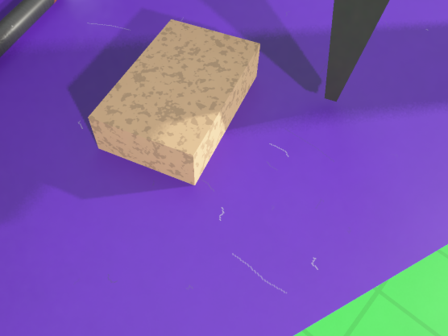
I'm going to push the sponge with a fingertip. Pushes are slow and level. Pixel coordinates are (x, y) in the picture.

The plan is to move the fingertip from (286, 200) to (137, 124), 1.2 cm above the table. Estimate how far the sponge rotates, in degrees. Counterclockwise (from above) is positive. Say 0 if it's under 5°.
-36

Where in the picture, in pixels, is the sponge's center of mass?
(181, 94)

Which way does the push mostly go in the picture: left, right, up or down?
left
